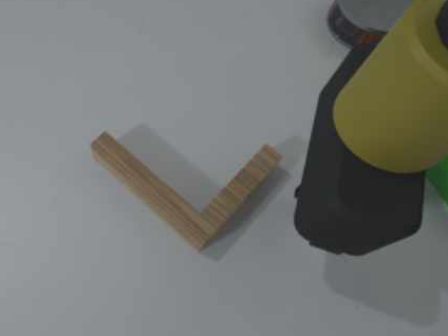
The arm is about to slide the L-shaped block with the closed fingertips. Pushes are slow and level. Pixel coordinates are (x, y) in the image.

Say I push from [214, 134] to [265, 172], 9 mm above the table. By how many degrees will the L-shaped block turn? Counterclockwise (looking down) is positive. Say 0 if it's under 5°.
-15
